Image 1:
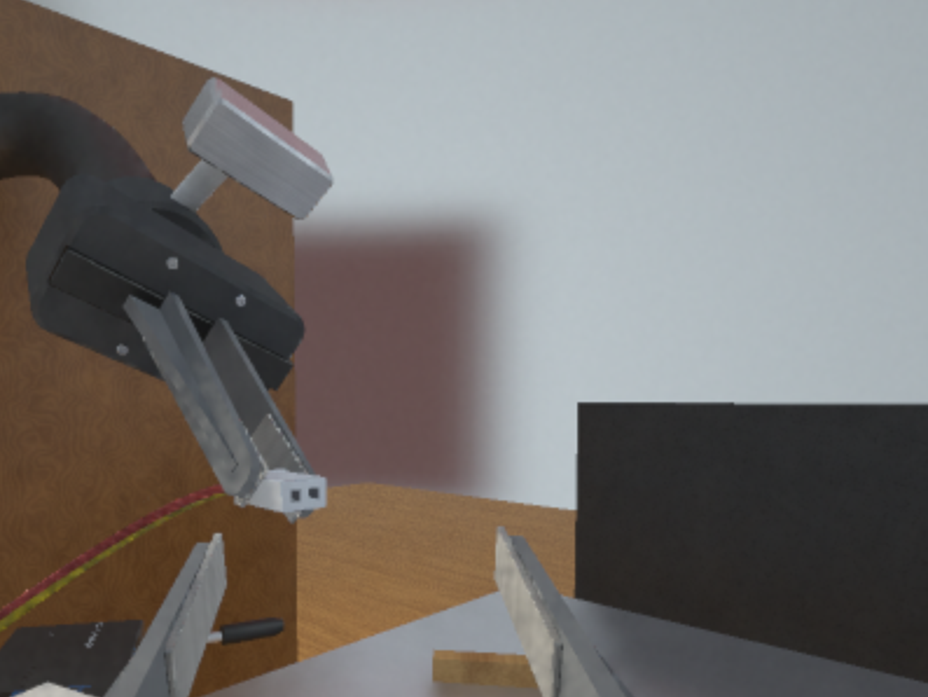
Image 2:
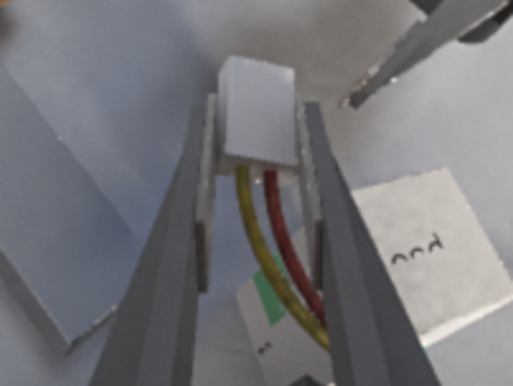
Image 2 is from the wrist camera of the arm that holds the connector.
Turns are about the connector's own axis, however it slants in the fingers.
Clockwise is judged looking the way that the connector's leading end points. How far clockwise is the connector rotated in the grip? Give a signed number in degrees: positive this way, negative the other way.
22
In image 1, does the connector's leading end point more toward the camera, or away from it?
Toward
